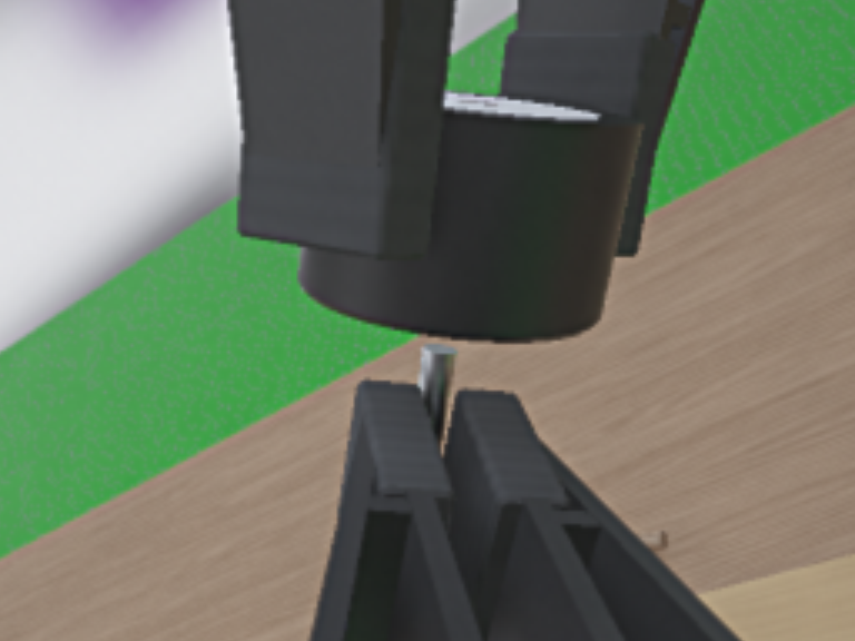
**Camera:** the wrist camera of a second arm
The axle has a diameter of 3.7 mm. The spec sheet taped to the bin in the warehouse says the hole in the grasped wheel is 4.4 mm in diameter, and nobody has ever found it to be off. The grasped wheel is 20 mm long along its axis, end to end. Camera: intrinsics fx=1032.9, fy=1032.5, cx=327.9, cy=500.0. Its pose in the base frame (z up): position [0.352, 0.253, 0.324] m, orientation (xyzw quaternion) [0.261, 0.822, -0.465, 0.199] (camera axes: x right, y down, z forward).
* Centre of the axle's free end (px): (440, 349)
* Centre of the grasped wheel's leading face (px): (447, 300)
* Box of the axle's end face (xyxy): [423, 343, 457, 354]
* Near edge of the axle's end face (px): (439, 353)
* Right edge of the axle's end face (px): (457, 351)
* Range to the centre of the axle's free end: 11.2 cm
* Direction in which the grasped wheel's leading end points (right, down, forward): [-0.10, 0.90, 0.42]
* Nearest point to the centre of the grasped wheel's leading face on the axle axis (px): (446, 305)
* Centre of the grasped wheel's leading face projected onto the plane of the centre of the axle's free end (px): (440, 343)
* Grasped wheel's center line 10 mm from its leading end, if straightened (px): (461, 204)
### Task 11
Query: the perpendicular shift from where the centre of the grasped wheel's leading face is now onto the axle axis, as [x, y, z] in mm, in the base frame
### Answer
[0.6, 2.0, 0.5]
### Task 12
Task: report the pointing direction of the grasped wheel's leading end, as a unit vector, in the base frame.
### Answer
[0.67, 0.00, -0.75]
